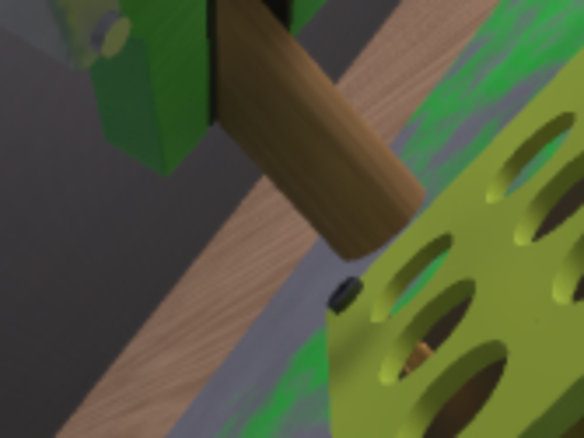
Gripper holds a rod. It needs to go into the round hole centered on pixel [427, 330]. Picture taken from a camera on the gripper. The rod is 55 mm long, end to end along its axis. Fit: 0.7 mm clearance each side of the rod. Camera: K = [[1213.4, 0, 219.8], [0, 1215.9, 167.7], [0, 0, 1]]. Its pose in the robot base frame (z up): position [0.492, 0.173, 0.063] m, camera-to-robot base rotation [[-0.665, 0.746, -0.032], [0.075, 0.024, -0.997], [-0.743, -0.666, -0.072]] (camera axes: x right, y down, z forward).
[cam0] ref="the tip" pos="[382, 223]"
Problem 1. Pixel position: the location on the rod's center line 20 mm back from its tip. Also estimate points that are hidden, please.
[291, 120]
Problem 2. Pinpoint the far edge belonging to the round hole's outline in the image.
[414, 316]
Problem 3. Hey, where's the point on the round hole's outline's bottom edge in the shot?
[380, 381]
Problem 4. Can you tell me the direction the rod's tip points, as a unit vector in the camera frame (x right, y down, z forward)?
[0.66, 0.72, 0.21]
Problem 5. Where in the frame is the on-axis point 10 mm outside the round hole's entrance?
[367, 276]
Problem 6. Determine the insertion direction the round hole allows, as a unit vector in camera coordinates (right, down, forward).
[0.74, 0.67, 0.07]
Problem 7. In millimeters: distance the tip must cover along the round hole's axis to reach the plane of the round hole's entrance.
8.1 mm
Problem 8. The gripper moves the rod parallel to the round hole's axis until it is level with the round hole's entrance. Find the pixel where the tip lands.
[423, 260]
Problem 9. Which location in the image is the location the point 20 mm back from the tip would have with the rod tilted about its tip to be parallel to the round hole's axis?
[278, 129]
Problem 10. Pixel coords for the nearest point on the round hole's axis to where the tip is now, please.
[378, 286]
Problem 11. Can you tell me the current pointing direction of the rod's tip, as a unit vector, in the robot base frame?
[0.09, -0.14, -0.99]
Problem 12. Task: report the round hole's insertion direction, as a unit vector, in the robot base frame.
[0.00, 0.00, -1.00]
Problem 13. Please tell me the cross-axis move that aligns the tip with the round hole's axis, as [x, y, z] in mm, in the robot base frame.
[8.2, 24.2, 0.0]
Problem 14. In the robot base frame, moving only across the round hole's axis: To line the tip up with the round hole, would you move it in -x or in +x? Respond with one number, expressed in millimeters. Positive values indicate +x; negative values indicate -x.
8.2
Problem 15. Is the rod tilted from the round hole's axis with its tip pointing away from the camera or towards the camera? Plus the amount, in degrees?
8° away
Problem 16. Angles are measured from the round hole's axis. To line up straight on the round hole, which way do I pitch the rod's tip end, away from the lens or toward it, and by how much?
Toward the lens, 8°
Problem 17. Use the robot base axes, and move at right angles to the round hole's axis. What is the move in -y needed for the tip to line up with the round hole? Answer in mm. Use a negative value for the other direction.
-24.2
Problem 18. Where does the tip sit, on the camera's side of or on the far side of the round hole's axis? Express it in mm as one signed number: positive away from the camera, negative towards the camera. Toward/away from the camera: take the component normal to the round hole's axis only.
24.7
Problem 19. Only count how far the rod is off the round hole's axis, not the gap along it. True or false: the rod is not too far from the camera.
False
